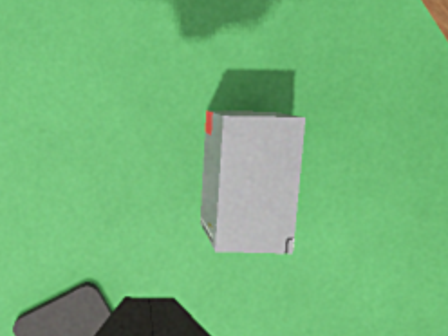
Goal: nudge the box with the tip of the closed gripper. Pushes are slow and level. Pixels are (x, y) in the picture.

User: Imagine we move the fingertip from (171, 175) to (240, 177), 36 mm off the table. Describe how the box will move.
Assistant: It slides along with almost no turn.
